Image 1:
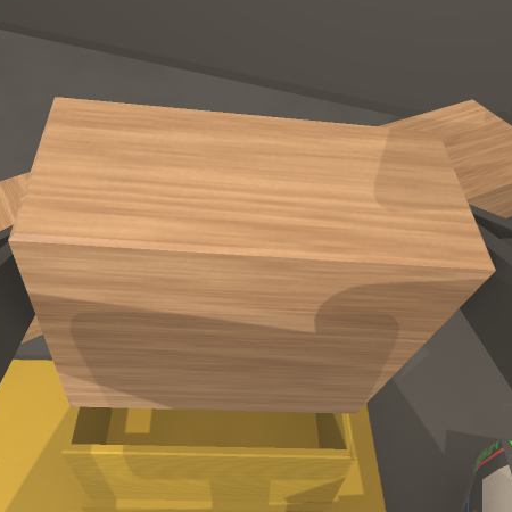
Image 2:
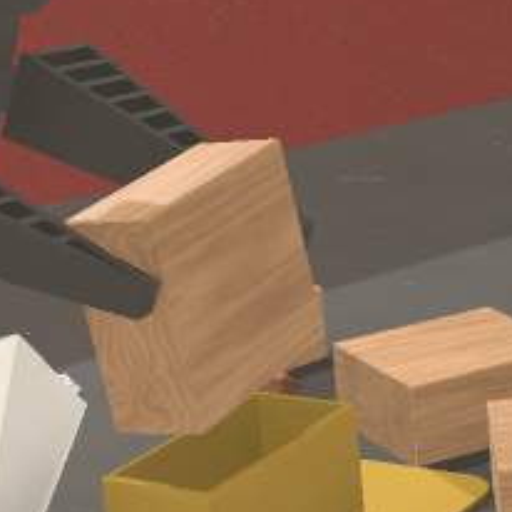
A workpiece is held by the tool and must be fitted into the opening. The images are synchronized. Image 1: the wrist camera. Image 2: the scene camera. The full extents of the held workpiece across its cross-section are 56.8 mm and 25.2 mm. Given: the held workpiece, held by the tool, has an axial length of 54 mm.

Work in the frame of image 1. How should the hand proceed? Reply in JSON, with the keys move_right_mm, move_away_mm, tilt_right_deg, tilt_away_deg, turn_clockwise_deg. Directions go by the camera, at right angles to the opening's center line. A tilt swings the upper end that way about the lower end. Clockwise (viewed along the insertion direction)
{"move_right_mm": -1.4, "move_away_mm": -0.2, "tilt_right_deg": -6, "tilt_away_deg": 6, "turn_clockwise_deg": 2}
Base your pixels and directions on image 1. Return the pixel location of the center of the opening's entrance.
(211, 386)
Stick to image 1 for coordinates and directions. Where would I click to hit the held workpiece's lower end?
(217, 352)
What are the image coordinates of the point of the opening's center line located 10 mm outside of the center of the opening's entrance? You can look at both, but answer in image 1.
(211, 364)
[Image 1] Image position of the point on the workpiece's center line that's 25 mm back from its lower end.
(232, 291)
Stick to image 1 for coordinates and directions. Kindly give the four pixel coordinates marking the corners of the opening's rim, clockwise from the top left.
(96, 332), (331, 337), (347, 449), (70, 444)
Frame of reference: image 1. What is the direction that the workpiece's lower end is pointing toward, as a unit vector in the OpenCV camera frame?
[-0.13, 0.61, 0.78]
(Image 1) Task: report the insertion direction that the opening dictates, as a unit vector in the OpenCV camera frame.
[-0.02, 0.68, 0.73]
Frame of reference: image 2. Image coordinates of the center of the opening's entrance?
(233, 438)
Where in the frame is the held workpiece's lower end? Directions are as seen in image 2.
(225, 383)
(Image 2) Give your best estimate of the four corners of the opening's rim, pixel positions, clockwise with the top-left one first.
(112, 475), (257, 393), (345, 404), (206, 490)
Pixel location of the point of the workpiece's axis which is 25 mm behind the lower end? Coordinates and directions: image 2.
(202, 289)
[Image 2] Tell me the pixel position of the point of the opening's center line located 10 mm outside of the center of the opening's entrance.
(229, 400)
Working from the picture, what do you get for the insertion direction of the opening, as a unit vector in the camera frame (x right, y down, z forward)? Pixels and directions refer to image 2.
[0.07, 0.98, 0.18]
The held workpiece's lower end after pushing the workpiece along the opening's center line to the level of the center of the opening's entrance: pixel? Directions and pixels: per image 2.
(231, 440)
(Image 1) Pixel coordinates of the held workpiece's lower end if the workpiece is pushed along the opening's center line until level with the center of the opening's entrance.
(217, 385)
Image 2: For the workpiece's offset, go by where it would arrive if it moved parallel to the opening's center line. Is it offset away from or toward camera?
Toward
